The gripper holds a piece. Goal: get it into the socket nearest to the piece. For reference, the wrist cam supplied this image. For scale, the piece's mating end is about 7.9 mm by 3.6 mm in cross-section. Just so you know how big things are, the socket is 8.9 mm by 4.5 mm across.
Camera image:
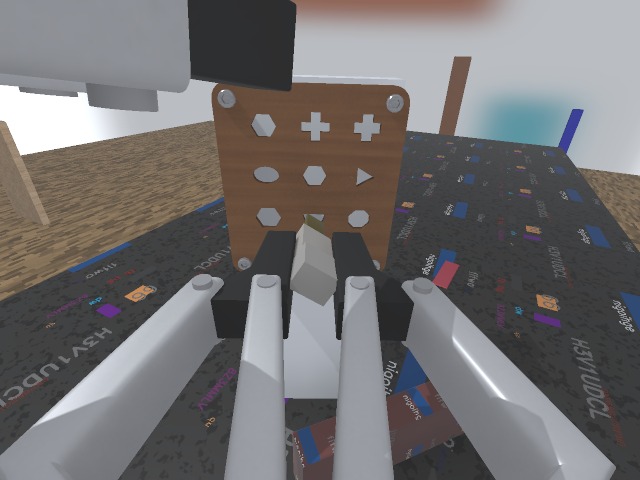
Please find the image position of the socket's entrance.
[313, 219]
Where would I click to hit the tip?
[313, 221]
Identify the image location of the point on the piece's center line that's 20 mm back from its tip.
[313, 242]
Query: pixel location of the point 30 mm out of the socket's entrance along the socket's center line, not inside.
[312, 258]
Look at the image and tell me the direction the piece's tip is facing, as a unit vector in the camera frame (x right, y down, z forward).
[-0.02, -0.40, 0.92]
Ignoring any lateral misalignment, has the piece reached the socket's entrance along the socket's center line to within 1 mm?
no
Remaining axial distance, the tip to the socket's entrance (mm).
6 mm
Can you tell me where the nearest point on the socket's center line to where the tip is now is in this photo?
[313, 226]
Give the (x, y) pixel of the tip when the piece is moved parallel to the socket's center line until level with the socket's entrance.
[313, 214]
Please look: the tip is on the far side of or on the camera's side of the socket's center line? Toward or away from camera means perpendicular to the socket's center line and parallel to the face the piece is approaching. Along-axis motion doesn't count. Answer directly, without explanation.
camera's side
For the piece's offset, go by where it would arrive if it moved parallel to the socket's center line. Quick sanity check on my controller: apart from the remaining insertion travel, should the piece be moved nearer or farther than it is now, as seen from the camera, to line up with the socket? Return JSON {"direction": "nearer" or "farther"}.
{"direction": "farther"}
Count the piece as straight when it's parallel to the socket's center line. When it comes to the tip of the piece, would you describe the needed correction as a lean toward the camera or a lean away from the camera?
Toward
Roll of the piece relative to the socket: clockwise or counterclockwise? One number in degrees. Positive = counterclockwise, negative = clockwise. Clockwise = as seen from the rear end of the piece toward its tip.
-32
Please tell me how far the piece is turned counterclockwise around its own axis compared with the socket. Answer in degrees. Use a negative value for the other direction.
-32
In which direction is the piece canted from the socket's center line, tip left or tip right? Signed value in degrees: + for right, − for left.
-1
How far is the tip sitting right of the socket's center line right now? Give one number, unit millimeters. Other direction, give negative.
0
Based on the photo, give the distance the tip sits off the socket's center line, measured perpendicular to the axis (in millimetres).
2
